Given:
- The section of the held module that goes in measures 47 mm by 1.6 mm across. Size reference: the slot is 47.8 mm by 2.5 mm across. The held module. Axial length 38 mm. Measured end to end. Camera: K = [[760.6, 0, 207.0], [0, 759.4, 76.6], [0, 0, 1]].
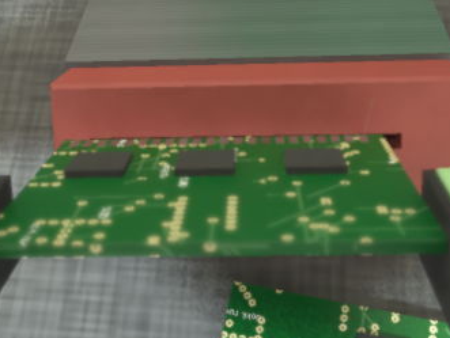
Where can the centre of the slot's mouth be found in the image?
[243, 143]
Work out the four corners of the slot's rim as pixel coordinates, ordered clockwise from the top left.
[89, 138], [401, 133], [401, 148], [90, 153]
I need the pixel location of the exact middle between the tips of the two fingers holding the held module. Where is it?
[214, 215]
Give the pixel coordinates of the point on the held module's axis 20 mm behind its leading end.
[215, 187]
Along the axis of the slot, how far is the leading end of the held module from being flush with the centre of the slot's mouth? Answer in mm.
3.9 mm
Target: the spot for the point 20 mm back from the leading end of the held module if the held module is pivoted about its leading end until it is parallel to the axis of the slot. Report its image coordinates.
[214, 187]
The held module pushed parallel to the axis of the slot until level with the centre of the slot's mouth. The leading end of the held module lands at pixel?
[222, 134]
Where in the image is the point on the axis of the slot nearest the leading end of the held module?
[243, 150]
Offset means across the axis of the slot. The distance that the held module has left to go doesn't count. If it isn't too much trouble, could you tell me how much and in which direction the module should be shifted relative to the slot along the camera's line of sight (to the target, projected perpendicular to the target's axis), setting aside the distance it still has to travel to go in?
1.0 mm away from the camera
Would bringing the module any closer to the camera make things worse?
Yes
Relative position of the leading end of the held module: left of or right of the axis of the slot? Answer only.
Left
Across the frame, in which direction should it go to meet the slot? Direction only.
right
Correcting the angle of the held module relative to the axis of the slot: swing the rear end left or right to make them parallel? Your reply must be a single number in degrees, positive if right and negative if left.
0
